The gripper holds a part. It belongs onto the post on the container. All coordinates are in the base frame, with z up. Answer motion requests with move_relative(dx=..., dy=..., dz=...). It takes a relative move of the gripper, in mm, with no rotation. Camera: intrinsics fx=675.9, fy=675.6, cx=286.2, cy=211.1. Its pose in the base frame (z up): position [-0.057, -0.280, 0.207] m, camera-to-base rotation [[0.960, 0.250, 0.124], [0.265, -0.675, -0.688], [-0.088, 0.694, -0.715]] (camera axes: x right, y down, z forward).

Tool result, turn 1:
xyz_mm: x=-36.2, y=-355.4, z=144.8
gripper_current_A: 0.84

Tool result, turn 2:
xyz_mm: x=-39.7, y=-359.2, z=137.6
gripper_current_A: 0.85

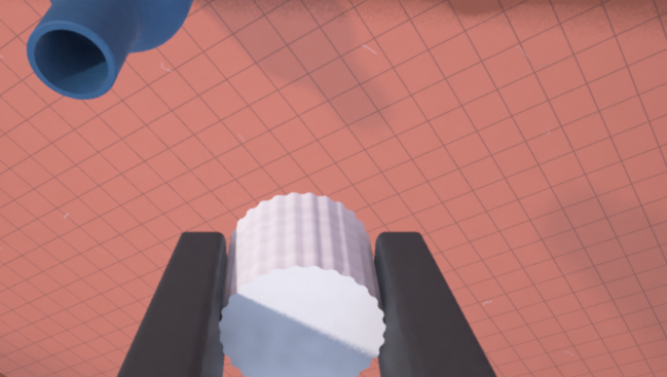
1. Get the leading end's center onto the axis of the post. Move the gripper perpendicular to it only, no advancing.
move_relative(dx=-49.7, dy=-5.7, dz=0.0)
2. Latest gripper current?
0.85 A
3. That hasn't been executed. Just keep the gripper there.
move_relative(dx=0.0, dy=0.0, dz=0.0)
